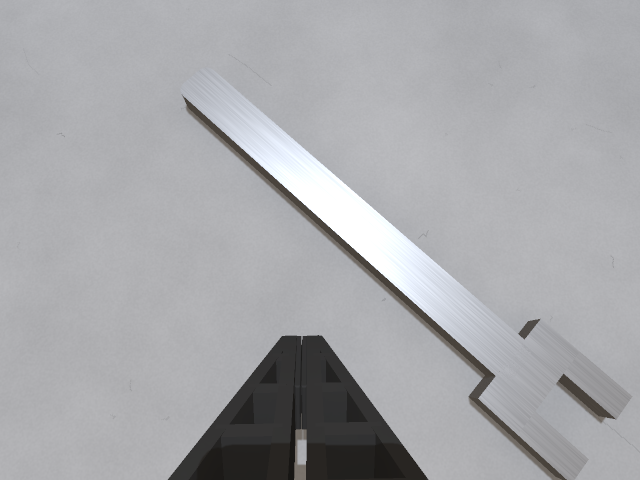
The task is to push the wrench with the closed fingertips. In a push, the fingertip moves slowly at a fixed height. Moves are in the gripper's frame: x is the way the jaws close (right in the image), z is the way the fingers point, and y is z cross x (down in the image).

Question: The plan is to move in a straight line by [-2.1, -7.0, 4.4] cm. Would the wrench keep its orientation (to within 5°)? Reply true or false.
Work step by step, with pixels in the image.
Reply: The push goes from [302, 354] to [239, 109].
In the image, it goes mostly up.
The center of mass is at [393, 259].
The push's line passes left of the center of mass.
Pushing up, left of the center of mass, turns it clockwise.
Answer: false

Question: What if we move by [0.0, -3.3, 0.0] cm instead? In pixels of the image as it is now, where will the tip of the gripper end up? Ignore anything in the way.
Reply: [300, 249]

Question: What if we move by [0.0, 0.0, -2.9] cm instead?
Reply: [300, 419]
